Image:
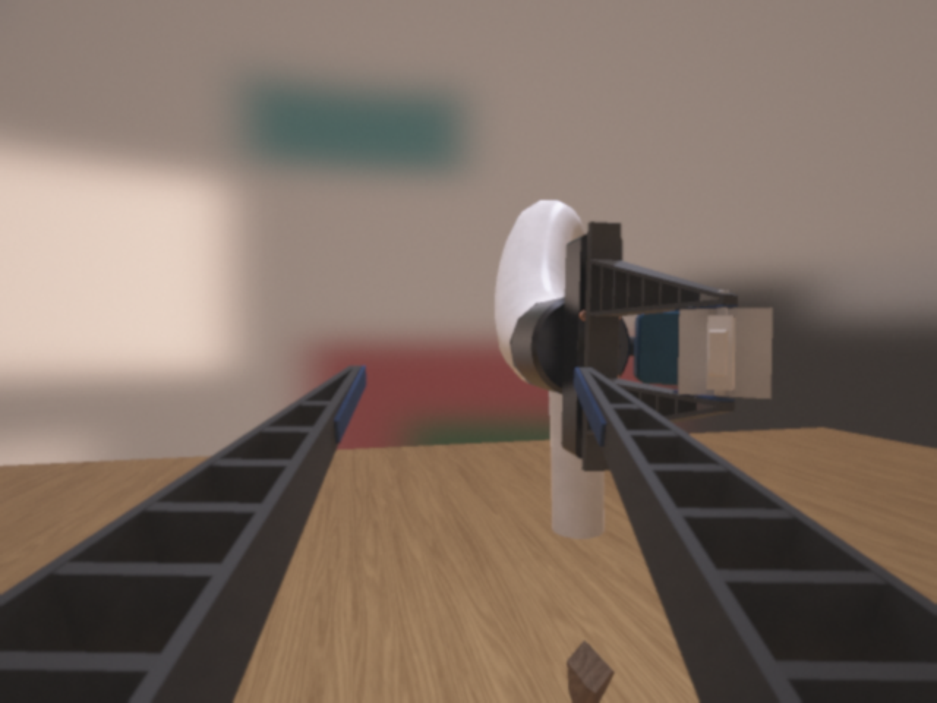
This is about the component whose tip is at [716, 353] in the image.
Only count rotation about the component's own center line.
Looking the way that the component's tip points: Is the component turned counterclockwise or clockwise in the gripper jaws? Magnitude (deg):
clockwise, 0.6°

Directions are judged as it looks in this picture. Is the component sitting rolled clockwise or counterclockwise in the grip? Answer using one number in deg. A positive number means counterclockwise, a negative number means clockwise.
0.6
